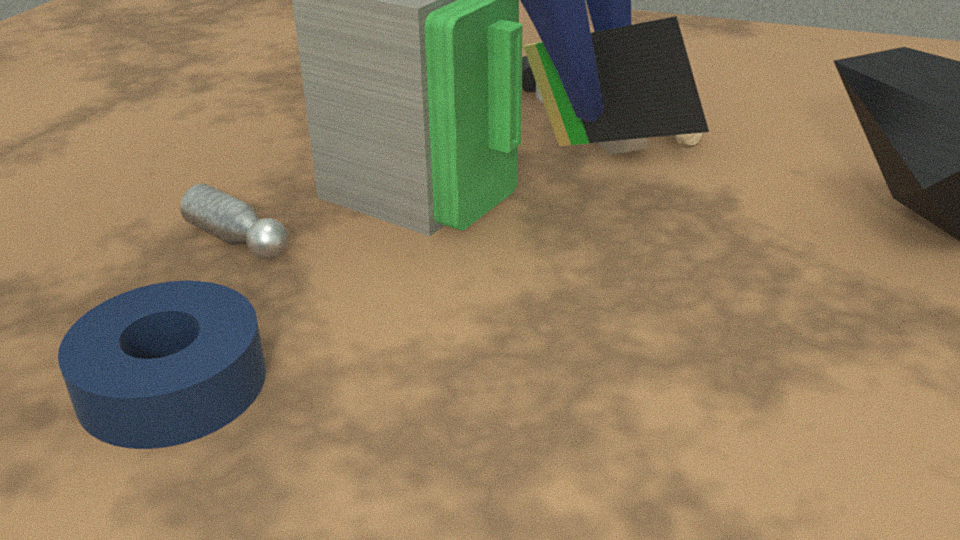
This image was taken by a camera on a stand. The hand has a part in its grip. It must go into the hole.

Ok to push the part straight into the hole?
Not yet. Swing the part's rear end 16° toward the bottom of the picture and 13° further from the camera, pivoting on its leading end. Twist it 6° clockwise, as seen from its rear end. Shift the part 0.0022 m nearer to the camera. Then push it straight in.
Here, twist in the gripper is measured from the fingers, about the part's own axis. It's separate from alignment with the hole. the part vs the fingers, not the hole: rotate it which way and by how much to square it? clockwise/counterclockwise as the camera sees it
counterclockwise, 13°
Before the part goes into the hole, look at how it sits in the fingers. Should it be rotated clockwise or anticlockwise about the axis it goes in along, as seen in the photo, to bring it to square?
It should be rotated anticlockwise.
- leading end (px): [542, 96]
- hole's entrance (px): [516, 90]
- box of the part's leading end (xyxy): [523, 45, 561, 145]
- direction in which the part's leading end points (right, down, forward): [-0.73, -0.02, 0.68]
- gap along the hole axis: 0.0072 m
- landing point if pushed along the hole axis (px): [519, 91]
